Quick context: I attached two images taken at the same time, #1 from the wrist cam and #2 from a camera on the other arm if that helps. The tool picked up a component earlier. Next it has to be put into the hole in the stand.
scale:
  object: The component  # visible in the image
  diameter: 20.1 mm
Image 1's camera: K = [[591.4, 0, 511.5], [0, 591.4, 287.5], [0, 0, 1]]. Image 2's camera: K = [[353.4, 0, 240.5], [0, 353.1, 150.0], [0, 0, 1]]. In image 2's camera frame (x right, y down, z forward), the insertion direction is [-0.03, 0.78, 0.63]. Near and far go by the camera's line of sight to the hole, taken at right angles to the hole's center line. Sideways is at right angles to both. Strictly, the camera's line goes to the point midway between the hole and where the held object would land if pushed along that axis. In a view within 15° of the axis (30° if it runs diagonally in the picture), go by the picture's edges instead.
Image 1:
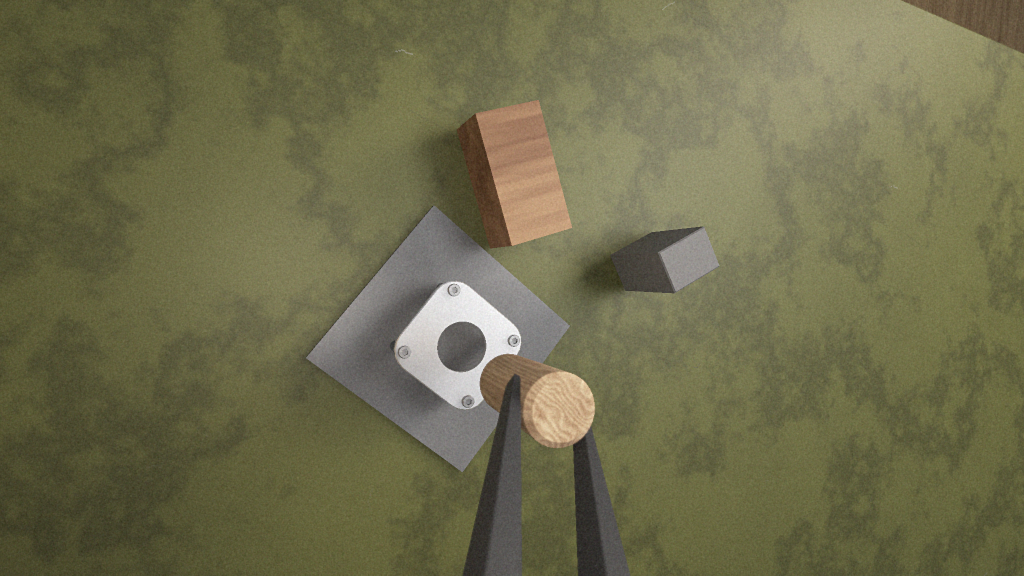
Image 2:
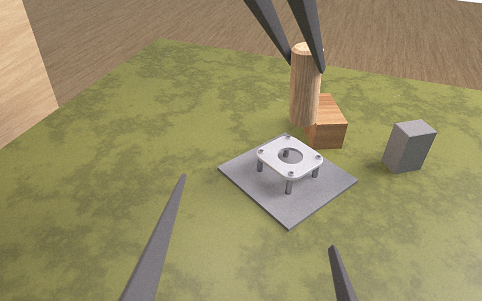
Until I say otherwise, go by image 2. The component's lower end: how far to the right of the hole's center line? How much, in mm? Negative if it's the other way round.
5
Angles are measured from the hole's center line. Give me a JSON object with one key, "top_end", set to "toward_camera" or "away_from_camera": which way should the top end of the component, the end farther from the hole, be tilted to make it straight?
{"top_end": "toward_camera"}
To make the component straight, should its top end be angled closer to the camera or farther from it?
It should be angled closer to the camera.
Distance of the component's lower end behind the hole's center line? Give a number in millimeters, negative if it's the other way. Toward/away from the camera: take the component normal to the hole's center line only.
-8
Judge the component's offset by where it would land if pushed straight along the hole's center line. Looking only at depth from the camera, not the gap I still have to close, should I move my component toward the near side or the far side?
Toward the far side.
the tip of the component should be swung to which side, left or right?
left
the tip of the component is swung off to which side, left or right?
right
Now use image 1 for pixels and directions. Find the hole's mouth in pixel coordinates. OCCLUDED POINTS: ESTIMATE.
[462, 346]
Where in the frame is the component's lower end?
[506, 381]
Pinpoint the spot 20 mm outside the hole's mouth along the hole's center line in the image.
[476, 353]
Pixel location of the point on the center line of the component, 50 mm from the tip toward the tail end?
[555, 407]
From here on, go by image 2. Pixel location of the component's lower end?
[302, 121]
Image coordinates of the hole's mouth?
[290, 155]
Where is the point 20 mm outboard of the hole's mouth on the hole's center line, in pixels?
[293, 135]
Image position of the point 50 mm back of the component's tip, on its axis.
[307, 54]
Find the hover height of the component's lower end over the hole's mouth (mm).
39 mm
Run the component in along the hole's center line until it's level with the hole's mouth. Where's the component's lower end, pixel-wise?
[295, 162]
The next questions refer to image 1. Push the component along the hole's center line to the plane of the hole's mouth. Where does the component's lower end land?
[473, 365]
